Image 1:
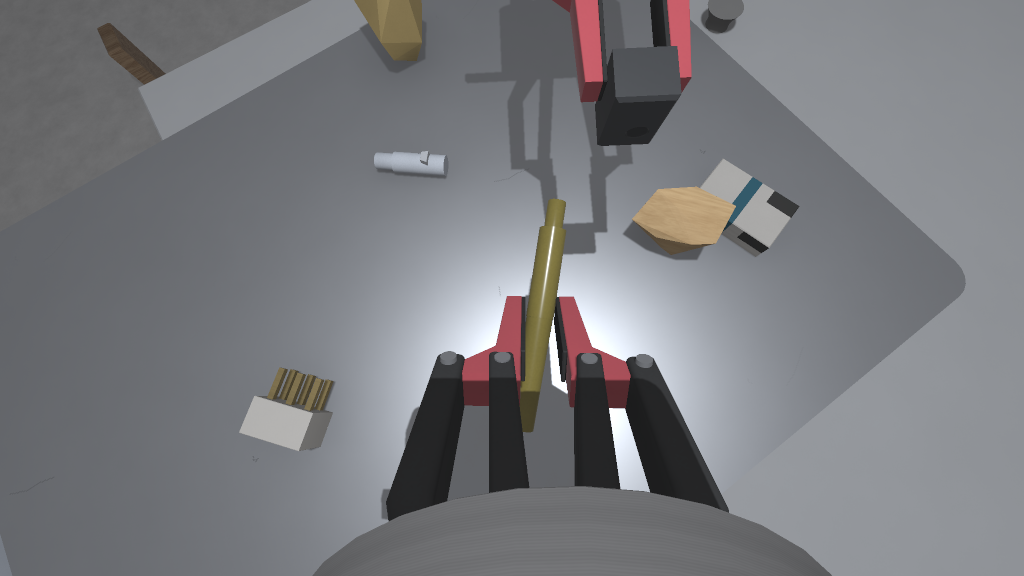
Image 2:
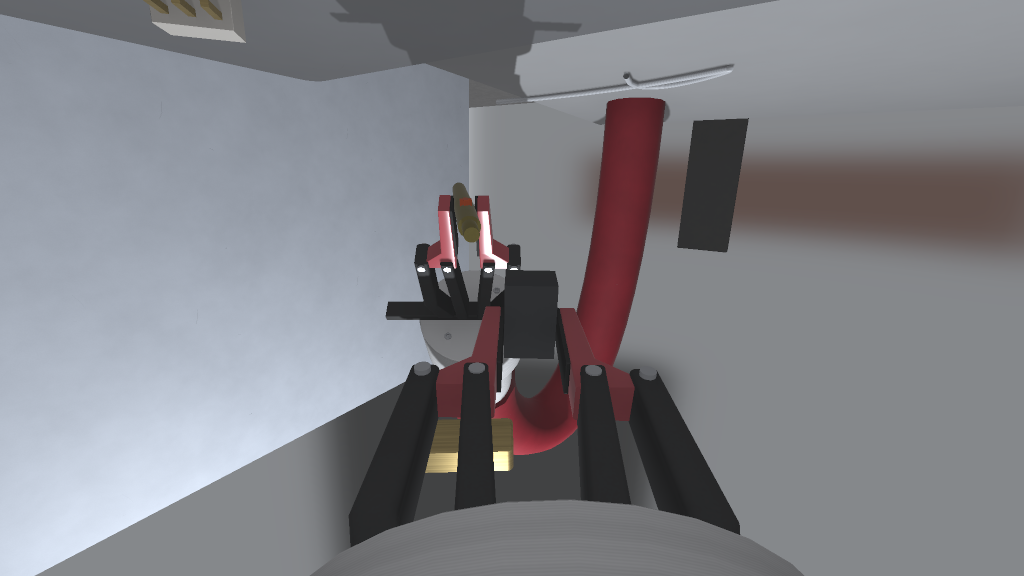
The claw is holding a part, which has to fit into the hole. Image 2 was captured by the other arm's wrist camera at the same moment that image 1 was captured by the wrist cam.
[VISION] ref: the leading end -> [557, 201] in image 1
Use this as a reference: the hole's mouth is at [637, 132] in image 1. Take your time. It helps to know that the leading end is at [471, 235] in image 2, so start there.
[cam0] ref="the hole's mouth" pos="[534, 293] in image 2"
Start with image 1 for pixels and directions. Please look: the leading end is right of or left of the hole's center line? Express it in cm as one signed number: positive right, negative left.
-2.96
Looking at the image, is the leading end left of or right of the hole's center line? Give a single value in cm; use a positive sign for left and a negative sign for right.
2.96
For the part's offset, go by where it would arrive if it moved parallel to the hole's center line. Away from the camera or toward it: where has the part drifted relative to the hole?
Away from it
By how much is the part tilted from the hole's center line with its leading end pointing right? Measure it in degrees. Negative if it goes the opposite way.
11
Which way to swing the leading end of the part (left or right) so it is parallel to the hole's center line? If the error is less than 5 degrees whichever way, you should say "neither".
left
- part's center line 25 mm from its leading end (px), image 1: [547, 265]
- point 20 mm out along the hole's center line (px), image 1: [641, 189]
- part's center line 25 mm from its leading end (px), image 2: [467, 218]
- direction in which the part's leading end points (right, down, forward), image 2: [0.18, 0.44, -0.88]
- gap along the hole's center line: 1.70 cm
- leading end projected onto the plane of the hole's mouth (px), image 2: [467, 247]
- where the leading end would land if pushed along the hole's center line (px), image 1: [555, 159]
